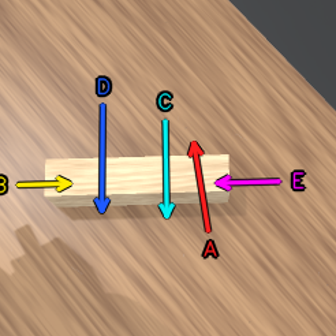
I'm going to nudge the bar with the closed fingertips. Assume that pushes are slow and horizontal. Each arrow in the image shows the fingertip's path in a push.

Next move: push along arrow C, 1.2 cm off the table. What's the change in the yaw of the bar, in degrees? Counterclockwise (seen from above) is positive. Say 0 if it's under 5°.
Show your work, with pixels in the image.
The push goes from [165, 121] to [166, 216].
In the image, it goes mostly down.
The center of mass is at [139, 181].
The push's line passes right of the center of mass.
Pushing down, right of the center of mass, turns it clockwise.
Answer: -46
